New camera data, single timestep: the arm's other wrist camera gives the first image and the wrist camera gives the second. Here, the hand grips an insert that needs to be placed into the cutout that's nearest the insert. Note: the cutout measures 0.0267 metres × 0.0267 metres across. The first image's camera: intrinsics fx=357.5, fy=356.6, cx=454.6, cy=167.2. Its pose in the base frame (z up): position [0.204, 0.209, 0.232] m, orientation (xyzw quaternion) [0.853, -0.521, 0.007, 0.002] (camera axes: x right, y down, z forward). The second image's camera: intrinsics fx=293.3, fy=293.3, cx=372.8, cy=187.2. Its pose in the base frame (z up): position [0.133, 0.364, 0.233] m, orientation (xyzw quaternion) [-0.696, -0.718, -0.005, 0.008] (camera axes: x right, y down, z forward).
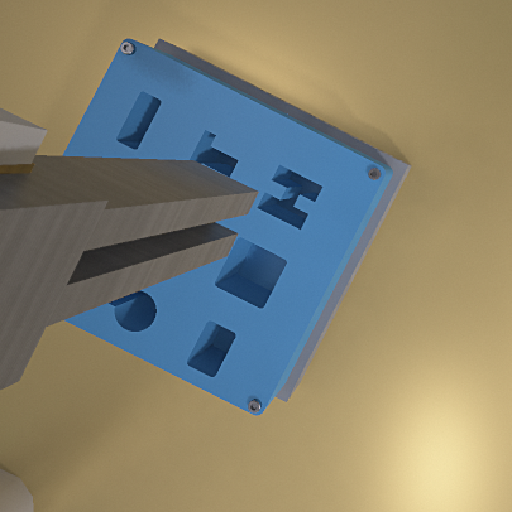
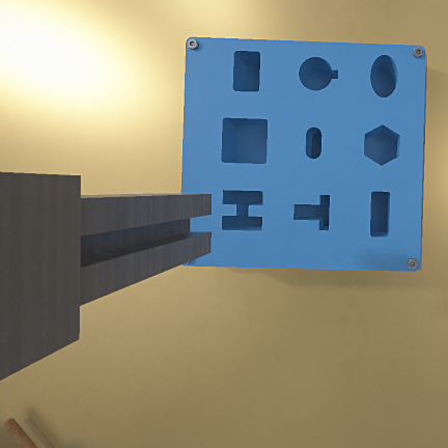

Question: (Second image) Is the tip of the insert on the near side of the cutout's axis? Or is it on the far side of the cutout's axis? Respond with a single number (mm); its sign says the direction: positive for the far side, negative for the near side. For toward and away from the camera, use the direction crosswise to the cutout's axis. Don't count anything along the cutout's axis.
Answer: -0.4
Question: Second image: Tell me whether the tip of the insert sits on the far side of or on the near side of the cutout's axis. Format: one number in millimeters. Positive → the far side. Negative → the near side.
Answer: -0.4
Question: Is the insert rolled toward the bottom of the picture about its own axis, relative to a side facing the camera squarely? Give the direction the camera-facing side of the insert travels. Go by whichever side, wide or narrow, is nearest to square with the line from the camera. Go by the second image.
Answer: yes
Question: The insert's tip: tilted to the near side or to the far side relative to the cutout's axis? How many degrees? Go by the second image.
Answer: 0°
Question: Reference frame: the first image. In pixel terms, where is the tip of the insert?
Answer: [210, 208]
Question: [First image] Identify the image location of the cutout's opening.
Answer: [290, 197]
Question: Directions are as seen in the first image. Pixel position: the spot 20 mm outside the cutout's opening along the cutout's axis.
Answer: [271, 200]
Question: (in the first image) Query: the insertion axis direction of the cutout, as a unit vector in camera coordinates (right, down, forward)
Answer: [-0.01, 0.00, 1.00]
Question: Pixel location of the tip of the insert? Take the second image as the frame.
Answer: [181, 223]
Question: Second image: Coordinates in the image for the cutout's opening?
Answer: [242, 210]
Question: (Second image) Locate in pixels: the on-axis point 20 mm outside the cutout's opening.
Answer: [228, 212]
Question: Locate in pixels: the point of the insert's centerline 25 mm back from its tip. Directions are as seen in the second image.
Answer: [137, 231]
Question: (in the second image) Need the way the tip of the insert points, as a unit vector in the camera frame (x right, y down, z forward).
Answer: [-0.02, 0.00, 1.00]
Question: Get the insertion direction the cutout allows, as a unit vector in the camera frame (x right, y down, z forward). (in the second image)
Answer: [-0.02, 0.00, 1.00]
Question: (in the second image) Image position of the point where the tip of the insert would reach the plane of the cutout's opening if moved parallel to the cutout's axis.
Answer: [243, 211]
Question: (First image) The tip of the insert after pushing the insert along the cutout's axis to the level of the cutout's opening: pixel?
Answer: [289, 195]
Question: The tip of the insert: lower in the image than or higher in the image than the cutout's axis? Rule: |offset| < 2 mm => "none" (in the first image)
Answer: none
